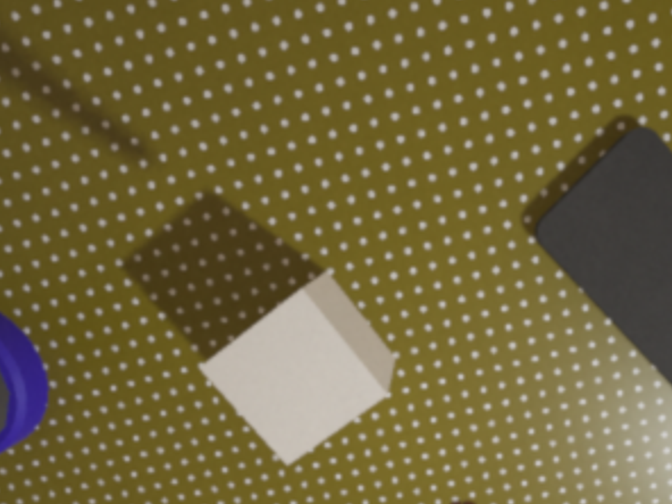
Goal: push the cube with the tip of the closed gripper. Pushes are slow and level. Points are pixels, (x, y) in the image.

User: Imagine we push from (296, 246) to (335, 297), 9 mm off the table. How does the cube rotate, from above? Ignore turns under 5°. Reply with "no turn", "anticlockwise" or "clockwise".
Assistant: clockwise

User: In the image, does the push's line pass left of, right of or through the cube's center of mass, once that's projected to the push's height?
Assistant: Right of it

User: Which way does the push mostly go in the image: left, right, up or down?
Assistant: down
